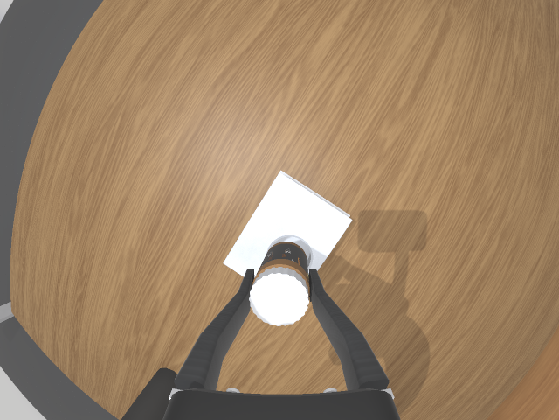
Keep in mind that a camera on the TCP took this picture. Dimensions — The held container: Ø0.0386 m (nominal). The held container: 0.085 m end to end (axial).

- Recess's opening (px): (289, 258)
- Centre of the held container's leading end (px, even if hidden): (286, 261)
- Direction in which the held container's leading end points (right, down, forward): [0.07, -0.09, 0.99]
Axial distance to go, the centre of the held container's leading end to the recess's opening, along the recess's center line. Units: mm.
Can't tell exactly from this far: probably 1 to 28 mm. A closer look would help.
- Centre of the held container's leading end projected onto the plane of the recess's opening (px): (287, 255)
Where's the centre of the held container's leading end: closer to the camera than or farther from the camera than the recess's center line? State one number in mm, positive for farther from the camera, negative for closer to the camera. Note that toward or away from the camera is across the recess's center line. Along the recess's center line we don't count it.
-2.6
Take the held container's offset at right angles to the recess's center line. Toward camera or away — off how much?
2.6 mm toward the camera.
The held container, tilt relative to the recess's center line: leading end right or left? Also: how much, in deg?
0°
